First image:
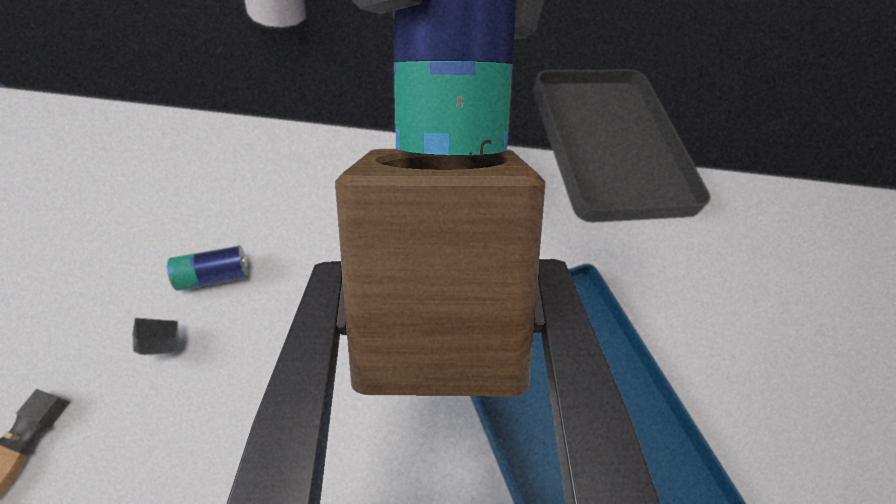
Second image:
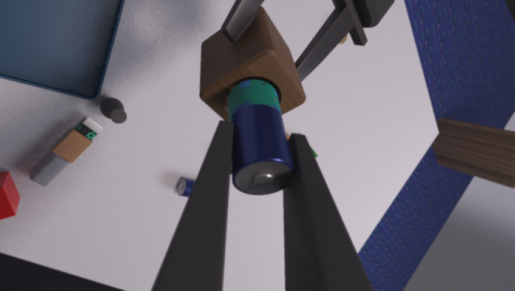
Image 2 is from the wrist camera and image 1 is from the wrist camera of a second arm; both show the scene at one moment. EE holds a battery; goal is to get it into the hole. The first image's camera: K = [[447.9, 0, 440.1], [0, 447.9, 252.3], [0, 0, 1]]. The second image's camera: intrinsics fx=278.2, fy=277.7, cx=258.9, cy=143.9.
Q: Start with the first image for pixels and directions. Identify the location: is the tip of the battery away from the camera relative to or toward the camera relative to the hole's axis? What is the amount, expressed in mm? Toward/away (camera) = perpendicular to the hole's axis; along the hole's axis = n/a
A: toward, 1.2 mm

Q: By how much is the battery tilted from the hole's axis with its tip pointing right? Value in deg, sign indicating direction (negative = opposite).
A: -1

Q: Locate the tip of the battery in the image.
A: (451,149)

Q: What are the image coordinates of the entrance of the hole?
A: (441,158)

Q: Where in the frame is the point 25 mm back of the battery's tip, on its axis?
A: (453,31)

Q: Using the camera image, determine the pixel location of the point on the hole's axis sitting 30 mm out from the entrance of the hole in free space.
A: (442,18)

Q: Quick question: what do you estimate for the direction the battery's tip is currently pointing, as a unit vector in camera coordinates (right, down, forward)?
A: [-0.01, 0.94, 0.34]

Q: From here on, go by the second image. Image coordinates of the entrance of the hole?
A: (252,100)

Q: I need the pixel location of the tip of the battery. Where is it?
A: (252,99)

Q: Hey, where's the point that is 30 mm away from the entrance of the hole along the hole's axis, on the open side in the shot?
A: (258,142)

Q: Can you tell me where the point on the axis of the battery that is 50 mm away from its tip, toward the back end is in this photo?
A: (263,179)

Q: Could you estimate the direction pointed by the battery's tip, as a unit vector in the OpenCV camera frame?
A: [-0.11, -0.75, 0.65]

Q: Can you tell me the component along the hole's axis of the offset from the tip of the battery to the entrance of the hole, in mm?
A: 2.4 mm

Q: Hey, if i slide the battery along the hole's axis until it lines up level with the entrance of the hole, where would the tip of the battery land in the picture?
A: (252,96)

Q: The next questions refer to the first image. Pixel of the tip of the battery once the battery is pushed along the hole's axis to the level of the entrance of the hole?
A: (451,159)

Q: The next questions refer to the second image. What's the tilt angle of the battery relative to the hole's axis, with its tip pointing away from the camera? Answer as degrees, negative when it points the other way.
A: 1

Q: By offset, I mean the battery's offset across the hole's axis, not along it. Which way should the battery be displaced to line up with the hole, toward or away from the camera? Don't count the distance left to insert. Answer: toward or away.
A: away

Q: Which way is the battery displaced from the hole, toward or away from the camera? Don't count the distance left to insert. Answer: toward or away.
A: toward
